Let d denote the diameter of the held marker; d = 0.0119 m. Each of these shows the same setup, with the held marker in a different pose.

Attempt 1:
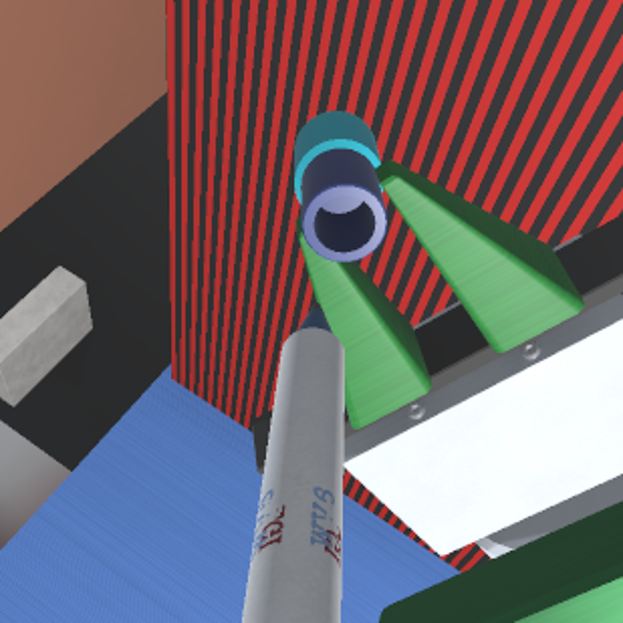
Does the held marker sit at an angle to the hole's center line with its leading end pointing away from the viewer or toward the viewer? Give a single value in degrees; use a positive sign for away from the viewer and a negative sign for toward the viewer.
3
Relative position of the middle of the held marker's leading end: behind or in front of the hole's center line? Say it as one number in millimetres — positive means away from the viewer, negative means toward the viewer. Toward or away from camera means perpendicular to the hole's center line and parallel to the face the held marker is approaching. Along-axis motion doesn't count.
11.7
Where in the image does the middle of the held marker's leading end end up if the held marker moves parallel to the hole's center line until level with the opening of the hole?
(315, 276)
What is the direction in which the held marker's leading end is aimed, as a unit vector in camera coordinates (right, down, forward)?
[0.06, -0.49, 0.87]

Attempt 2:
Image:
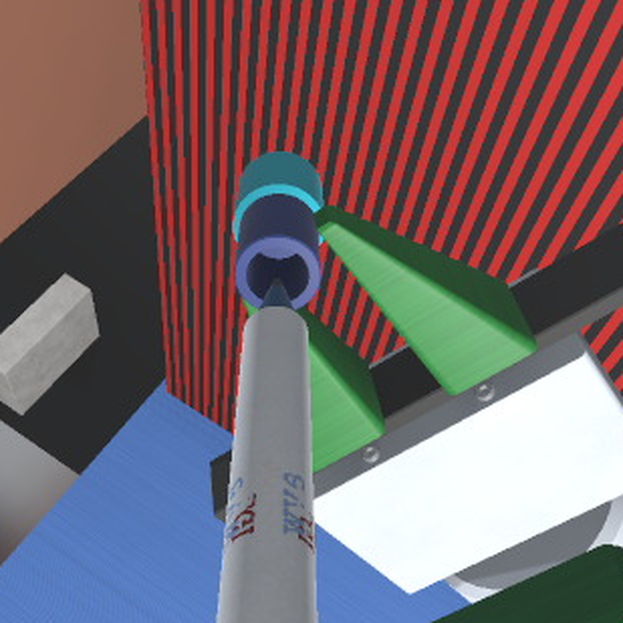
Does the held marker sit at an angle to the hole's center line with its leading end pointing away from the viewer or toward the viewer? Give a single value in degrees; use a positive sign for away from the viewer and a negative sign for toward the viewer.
0
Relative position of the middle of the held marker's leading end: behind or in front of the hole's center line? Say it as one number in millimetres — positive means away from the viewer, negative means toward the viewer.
0.0
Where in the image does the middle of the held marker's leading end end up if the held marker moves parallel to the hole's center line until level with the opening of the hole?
(277, 276)
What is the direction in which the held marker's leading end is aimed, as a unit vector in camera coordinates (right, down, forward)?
[0.00, -0.53, 0.84]

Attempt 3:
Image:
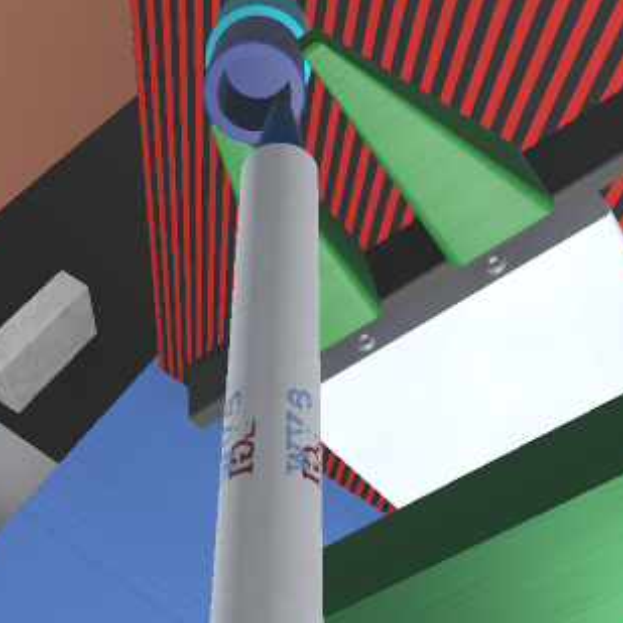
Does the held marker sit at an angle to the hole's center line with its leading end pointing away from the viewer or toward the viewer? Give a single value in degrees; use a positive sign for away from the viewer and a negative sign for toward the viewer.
-21
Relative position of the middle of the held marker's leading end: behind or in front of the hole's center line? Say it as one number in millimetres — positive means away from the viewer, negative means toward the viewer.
-2.0
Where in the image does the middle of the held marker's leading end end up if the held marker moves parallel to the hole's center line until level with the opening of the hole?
(282, 85)
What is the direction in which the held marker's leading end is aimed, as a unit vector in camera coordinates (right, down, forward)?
[0.01, -0.79, 0.61]

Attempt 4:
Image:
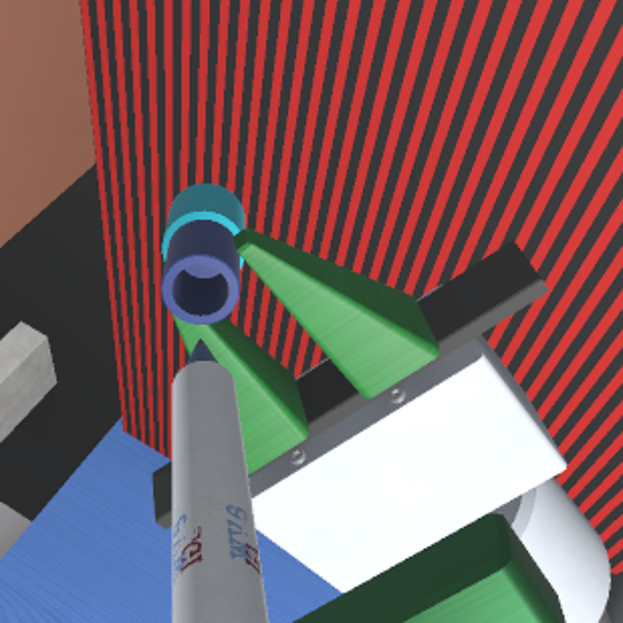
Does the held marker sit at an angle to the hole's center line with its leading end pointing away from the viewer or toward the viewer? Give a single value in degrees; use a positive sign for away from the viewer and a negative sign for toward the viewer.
4
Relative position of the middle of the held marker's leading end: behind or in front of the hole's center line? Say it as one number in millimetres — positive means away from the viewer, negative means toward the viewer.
1.8
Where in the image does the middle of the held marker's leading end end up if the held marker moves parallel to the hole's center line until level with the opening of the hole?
(204, 298)
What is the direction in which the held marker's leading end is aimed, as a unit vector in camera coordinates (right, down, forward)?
[-0.13, -0.43, 0.90]
